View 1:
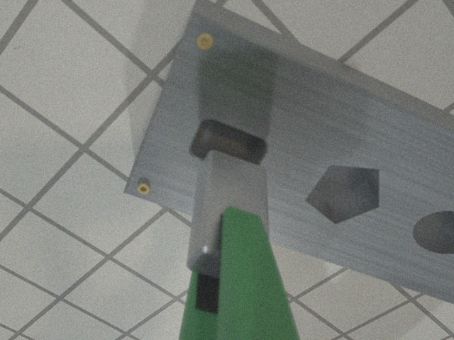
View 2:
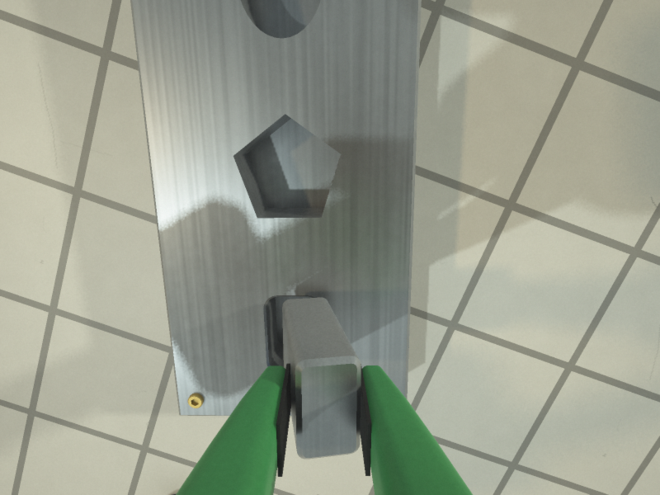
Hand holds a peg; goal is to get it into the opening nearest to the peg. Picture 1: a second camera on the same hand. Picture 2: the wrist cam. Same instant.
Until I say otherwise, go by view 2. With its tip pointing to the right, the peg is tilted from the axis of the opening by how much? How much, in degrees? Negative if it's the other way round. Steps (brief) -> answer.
Tip at (305, 333)
30 mm back along its center line: (326, 399)
If it were straight, that would be at (291, 409)
The difference has a component of 32.0 px to the right
At about 5.7 px/mm, that's 32.0 / 5.7 = 5.6 mm
Its rear end leans asin(5.6 / 30) = 11° that way, so its tip points to the left
Answer: -11
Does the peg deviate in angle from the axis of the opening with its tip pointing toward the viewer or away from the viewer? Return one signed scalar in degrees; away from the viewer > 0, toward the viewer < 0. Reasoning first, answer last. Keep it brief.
Tip at (305, 333)
30 mm back along its center line: (326, 399)
If it were straight, that would be at (291, 409)
The difference has a component of 14.6 px toward the viewer
At about 4.99 px/mm, that's 14.6 / 4.99 = 2.9 mm
Its rear end leans asin(2.9 / 30) = 6° that way, so its tip points away from the viewer
Answer: 6
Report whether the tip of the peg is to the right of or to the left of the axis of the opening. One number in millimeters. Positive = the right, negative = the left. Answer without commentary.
2.7
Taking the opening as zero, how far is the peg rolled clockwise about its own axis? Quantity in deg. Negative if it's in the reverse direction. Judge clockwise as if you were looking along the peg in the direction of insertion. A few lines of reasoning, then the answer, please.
Across its tip, its midline runs from (286, 334) to (324, 332)
Matched to the opening, that would run from (286, 335) to (324, 331)
So it's rolled about 1° clockwise
Answer: 1
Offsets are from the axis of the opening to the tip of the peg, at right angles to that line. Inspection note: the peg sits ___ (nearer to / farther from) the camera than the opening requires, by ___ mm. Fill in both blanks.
Nearer to, 3.6 mm
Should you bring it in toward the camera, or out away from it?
Out away from it
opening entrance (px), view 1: (228, 149)
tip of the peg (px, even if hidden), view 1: (232, 168)
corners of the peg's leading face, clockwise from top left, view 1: (212, 149), (264, 168), (250, 186), (200, 169)
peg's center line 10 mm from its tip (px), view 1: (231, 194)
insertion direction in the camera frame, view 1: [0.01, -0.55, 0.83]
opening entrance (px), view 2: (293, 336)
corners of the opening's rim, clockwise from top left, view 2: (264, 297), (319, 297), (321, 373), (269, 373)
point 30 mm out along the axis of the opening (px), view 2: (275, 408)
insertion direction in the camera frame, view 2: [0.03, -0.25, 0.97]
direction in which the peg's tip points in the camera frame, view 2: [-0.17, -0.19, 0.97]
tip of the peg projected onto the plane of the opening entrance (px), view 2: (306, 325)
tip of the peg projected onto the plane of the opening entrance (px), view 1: (232, 161)
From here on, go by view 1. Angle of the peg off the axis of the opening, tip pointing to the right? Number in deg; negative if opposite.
2
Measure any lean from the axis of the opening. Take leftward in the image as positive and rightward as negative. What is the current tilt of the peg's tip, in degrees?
-2°
